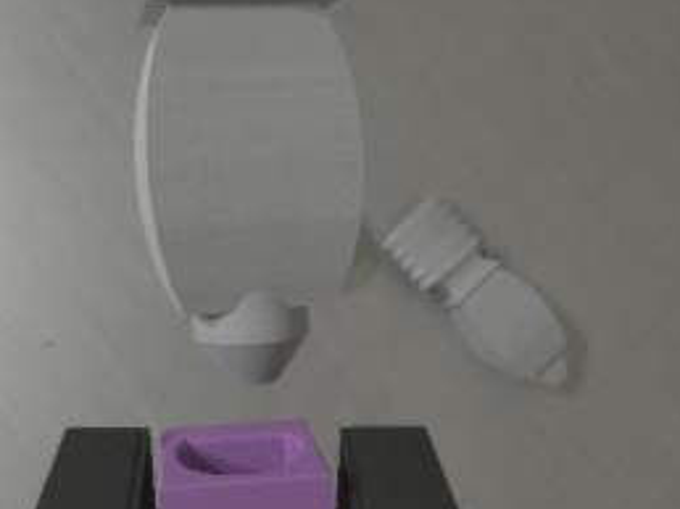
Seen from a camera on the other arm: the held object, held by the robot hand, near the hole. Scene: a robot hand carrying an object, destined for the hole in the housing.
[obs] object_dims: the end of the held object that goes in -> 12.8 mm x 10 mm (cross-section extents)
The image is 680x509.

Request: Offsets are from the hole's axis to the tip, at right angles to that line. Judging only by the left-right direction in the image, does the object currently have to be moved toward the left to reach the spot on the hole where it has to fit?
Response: Yes
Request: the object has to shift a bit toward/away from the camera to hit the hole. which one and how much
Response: toward, 3 mm
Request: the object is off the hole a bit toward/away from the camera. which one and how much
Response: away, 3 mm
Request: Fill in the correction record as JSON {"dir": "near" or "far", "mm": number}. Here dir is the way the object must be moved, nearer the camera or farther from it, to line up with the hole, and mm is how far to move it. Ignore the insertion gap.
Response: {"dir": "near", "mm": 3}
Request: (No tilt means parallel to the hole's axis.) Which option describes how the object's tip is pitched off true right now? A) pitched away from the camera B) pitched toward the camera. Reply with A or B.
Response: B
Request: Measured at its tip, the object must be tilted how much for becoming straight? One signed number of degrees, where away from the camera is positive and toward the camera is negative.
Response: +3.3°
